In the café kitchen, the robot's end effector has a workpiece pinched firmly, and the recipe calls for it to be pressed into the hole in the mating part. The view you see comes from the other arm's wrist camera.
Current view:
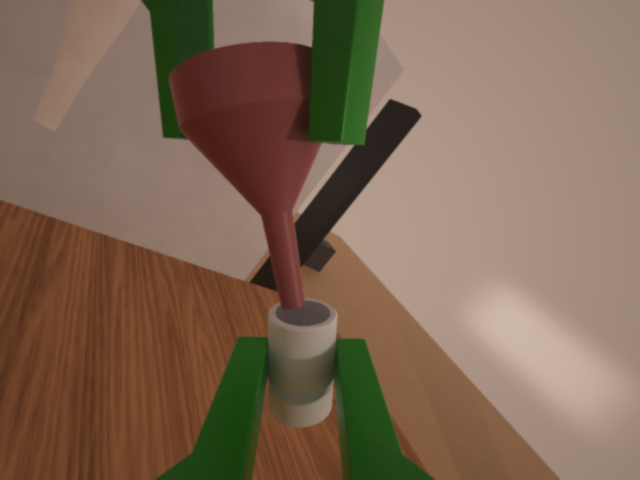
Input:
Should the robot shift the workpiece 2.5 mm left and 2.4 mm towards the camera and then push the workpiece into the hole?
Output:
Not yet. That move goes the wrong way. Tilt the workpiece's back end 11.0° right and 5.8° towards the camera, pivoting on its leading end. Move the workpiece 2.5 mm right and 2.4 mm towards the camera. Then slide it straight in.
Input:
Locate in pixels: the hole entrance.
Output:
(303, 312)
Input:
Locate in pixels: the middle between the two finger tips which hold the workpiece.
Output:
(254, 141)
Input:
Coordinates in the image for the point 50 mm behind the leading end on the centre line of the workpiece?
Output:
(257, 103)
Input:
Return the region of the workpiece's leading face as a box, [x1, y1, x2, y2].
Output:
[281, 300, 305, 309]
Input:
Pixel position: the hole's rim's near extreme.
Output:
(303, 326)
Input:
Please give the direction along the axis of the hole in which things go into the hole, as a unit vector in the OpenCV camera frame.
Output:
[-0.04, 0.97, 0.25]
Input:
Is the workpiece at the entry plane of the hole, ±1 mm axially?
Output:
yes
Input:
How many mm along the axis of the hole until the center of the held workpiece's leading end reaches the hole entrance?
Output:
0.8 mm
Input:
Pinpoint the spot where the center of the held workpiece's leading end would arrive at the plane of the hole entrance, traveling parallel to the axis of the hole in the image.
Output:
(293, 307)
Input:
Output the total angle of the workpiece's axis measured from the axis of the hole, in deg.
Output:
12.4°
